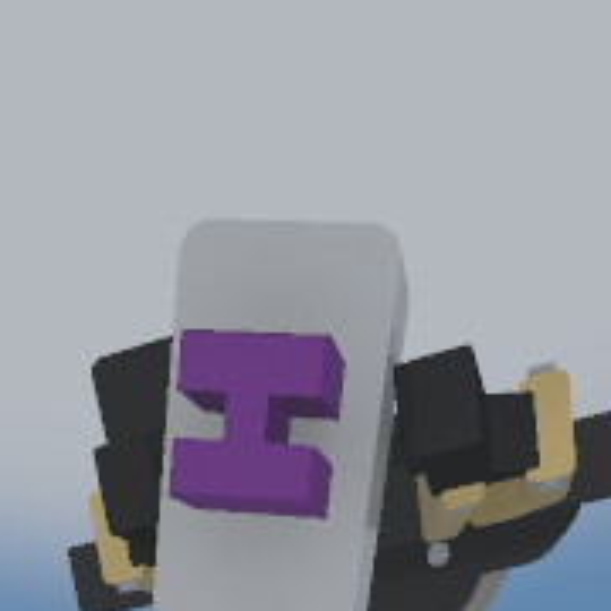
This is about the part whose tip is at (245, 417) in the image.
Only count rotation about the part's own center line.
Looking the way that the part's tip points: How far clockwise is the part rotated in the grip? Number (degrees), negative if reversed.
-16.4

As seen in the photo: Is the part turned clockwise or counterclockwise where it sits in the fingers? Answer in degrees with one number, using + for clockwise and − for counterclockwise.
16.4
